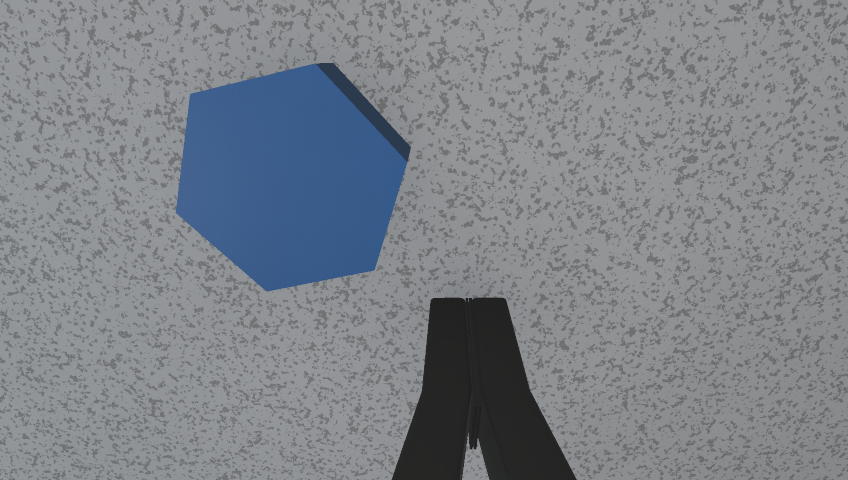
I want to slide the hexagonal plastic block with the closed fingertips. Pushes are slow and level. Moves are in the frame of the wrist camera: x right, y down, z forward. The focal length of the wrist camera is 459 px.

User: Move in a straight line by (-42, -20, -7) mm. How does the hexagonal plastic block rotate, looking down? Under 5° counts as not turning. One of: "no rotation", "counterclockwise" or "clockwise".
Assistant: clockwise
